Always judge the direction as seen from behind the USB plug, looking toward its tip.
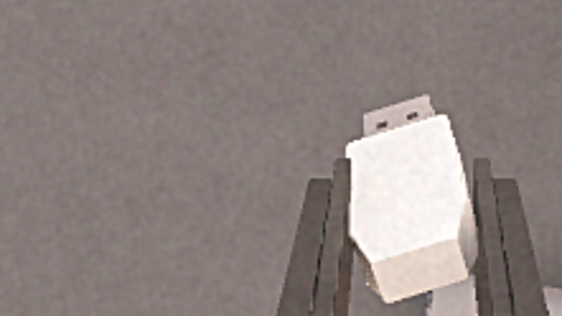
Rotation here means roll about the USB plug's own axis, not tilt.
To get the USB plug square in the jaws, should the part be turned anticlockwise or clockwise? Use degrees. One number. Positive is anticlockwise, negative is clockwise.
-16
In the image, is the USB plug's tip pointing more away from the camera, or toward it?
away
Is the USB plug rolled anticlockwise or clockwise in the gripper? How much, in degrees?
anticlockwise, 16°
